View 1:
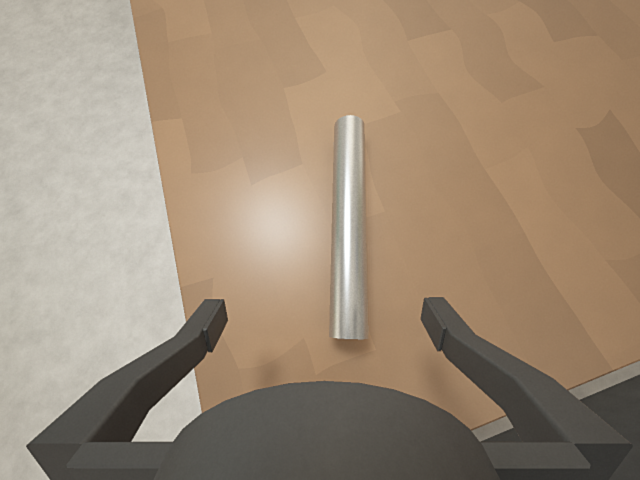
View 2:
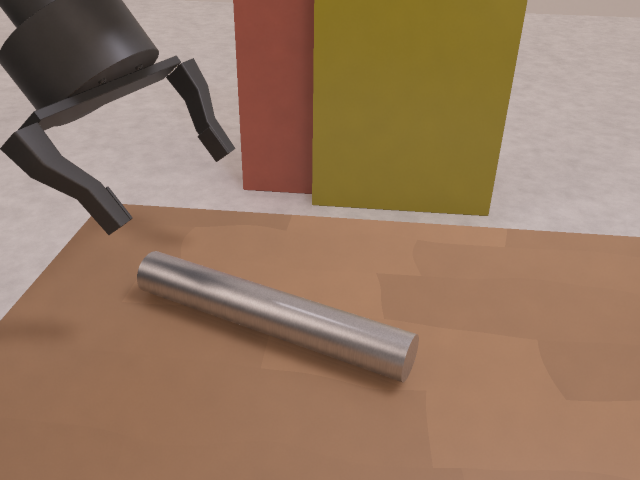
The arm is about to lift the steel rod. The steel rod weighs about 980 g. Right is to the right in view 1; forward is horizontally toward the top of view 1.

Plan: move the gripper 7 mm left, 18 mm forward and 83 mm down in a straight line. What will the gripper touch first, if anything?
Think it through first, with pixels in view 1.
Path of the gripper's tip: (323, 309) to (316, 292)
Height above the table: 76 mm to -8 mm
After 73 mm, a finger hits the table at (241, 301).
Answer: The table
